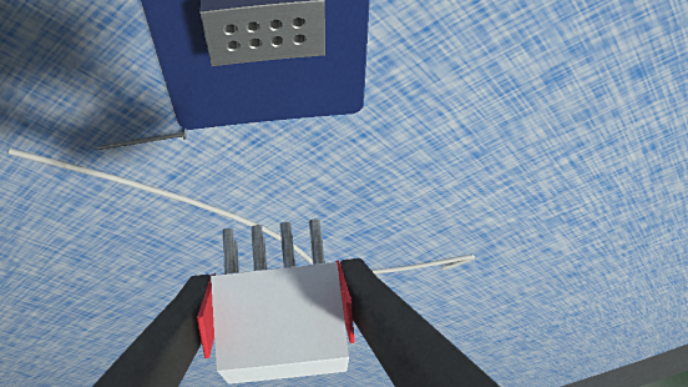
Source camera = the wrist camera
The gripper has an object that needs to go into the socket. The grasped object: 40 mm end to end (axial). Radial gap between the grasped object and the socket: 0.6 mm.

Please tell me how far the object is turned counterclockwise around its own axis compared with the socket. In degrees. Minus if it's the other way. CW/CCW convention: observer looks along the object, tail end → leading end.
0
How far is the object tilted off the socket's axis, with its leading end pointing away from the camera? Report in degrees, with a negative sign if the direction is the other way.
-6
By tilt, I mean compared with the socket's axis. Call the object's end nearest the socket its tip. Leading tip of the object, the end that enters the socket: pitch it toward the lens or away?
Away
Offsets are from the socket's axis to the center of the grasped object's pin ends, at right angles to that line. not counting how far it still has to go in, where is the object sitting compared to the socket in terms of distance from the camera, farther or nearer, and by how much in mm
farther, 1 mm
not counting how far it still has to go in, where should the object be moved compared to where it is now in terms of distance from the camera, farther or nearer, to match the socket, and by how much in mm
nearer, 1 mm
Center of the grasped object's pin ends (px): (272, 231)
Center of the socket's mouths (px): (265, 34)
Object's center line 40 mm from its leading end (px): (285, 372)
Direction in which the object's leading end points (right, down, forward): [-0.12, -0.94, 0.32]
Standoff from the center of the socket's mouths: 82 mm
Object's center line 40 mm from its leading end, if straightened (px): (282, 367)
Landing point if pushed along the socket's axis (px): (261, 37)
